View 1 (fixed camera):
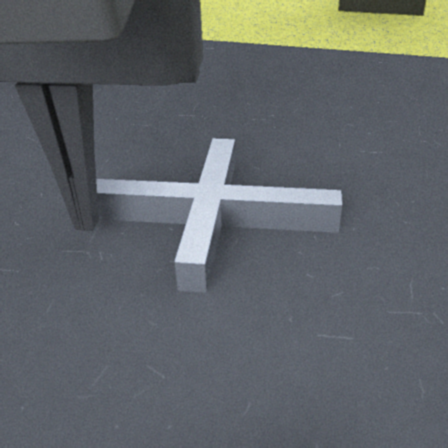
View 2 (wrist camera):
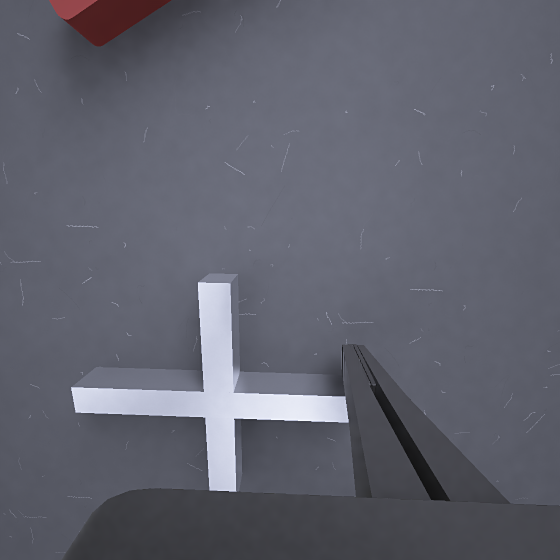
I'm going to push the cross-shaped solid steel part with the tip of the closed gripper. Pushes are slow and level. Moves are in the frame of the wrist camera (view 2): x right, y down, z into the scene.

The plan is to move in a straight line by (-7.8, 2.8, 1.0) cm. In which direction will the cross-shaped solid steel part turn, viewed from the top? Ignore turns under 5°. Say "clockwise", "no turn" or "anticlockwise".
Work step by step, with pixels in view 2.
The push goes from (351, 352) to (199, 401).
In view 2, it goes mostly left.
The center of mass is at (223, 393).
The push's line passes through the center of mass.
Pushing left, through the center of mass, slides it with almost no turn.
Answer: no turn

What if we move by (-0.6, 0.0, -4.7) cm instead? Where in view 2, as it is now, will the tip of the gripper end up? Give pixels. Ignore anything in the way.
(370, 388)

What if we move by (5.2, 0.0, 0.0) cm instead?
(456, 352)
